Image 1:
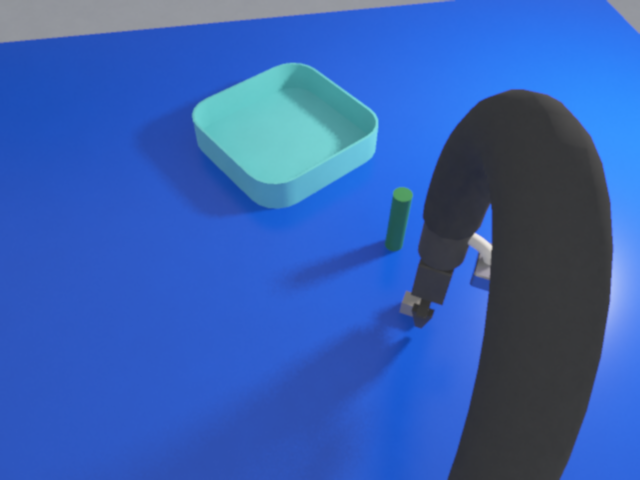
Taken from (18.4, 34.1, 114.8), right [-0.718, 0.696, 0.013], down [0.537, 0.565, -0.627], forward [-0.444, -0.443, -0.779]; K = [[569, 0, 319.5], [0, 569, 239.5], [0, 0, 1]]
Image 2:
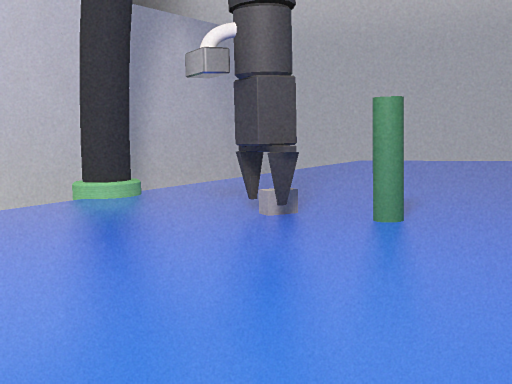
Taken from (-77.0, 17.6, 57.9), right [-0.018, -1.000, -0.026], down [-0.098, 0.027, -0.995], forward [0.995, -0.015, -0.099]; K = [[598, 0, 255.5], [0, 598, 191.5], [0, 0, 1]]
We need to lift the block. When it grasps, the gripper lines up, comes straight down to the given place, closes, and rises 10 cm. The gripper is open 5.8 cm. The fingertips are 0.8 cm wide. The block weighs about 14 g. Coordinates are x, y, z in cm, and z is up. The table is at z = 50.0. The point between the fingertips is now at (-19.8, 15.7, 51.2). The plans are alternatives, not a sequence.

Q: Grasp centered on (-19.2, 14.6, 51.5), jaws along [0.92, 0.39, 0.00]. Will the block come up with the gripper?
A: Yes

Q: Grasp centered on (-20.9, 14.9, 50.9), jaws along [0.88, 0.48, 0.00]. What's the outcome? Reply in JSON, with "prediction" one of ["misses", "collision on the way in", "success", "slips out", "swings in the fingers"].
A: {"prediction": "success"}

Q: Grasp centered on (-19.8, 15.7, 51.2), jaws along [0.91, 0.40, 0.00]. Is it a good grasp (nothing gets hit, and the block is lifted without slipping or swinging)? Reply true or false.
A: true

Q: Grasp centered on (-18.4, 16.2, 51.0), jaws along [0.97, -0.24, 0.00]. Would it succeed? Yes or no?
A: No

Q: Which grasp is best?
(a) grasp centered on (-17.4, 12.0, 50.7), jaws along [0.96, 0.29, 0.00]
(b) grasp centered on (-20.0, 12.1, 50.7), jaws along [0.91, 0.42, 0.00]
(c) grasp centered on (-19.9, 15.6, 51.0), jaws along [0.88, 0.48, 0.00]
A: (c)

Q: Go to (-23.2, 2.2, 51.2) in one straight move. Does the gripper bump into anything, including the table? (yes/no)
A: yes

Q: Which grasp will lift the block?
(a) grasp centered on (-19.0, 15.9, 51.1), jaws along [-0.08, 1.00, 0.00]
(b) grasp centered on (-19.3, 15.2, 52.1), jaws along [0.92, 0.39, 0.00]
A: (b)

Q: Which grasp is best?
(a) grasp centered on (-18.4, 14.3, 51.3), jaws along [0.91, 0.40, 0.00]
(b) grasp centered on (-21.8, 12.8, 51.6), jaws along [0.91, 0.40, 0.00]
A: (a)

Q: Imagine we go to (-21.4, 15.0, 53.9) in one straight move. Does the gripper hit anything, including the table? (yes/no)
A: no
